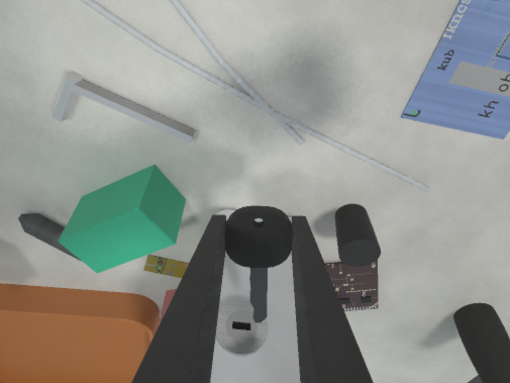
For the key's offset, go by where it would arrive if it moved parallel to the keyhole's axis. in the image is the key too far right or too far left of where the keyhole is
too far right
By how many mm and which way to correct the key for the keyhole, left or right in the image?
5.8 mm left
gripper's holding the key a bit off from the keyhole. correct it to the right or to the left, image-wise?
to the left
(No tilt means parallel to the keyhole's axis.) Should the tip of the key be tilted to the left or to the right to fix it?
The tip should be tilted to the left.
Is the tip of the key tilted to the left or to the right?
The tip is tilted to the right.
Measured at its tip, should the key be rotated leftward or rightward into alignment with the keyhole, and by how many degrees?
Leftward, 12°
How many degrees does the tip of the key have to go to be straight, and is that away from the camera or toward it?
11°, away from the camera
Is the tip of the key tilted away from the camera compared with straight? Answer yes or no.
no
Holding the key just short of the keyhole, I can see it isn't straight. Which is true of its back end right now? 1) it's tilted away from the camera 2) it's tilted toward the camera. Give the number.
1
